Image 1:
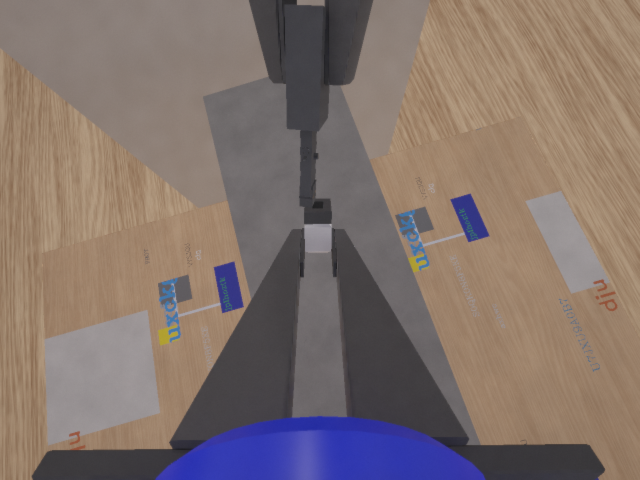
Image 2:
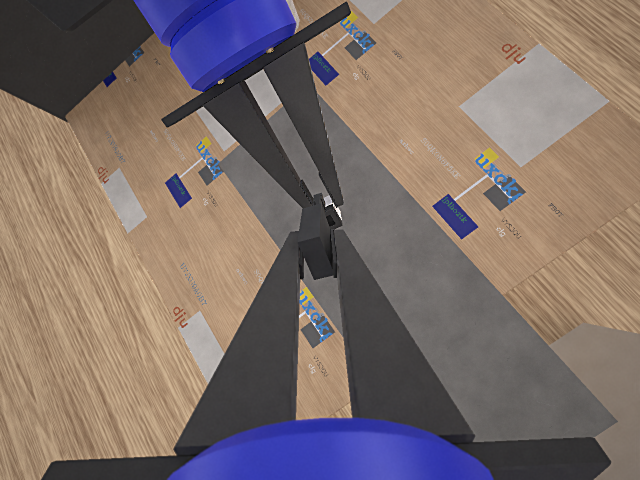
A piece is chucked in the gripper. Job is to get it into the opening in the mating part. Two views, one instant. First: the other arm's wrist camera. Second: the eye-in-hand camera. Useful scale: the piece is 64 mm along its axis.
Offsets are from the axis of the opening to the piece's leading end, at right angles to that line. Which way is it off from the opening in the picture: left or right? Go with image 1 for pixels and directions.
Left
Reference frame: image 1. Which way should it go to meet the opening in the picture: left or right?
Right
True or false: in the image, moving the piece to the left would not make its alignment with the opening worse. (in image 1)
False
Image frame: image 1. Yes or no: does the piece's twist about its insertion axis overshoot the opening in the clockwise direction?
Yes
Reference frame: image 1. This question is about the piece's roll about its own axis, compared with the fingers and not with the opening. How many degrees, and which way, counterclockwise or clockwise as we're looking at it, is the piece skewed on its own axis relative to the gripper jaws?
17 degrees counterclockwise
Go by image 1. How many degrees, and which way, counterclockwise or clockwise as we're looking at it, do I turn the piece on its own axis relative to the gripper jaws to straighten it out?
17 degrees clockwise
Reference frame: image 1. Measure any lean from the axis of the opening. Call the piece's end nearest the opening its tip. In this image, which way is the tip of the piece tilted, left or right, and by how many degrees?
Left, 2 degrees
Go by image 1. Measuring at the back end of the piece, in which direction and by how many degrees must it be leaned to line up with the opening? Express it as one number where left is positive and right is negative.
+2°
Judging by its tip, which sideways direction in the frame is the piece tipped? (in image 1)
Left
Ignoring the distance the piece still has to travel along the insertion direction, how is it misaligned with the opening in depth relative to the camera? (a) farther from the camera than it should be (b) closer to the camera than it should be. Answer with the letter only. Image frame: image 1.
b
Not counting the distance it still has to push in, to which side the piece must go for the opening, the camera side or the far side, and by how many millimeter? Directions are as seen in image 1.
To the far side, 24 mm.
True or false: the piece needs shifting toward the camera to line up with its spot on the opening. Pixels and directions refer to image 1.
False
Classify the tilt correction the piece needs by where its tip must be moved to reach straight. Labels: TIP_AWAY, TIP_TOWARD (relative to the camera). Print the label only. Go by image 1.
TIP_TOWARD
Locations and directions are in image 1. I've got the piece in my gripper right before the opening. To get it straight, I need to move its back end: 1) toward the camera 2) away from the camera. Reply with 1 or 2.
2
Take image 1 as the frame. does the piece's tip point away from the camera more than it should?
yes
